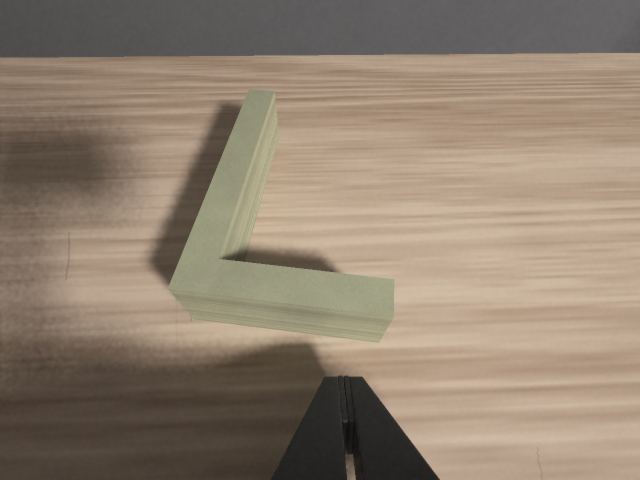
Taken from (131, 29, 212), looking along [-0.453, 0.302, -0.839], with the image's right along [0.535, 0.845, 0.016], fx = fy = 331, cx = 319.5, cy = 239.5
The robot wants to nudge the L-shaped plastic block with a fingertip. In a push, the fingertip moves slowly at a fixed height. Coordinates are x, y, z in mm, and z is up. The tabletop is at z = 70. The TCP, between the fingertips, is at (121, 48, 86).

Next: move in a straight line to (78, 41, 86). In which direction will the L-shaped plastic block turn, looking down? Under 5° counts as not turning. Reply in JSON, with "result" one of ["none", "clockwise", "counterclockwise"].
{"result": "none"}

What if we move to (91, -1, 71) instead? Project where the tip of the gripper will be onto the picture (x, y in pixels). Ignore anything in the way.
(190, 398)

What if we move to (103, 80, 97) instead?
(389, 291)
